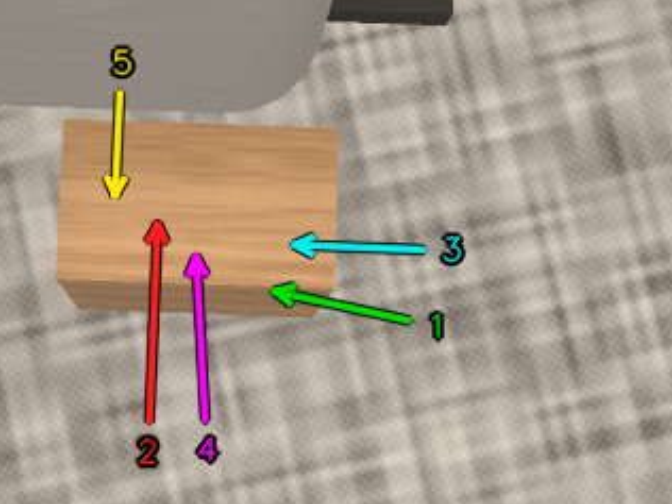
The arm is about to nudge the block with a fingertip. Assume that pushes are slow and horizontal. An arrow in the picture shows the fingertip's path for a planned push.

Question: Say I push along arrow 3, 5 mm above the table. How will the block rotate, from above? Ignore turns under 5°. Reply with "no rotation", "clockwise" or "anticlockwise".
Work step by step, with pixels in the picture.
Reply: The push goes from (423, 249) to (295, 244).
In the picture, it goes mostly left.
The center of mass is at (198, 226). Projected to the push's height, it's at (198, 241).
The push's line passes through the center of mass.
Pushing left, through the center of mass, slides it with almost no turn.
Answer: no rotation
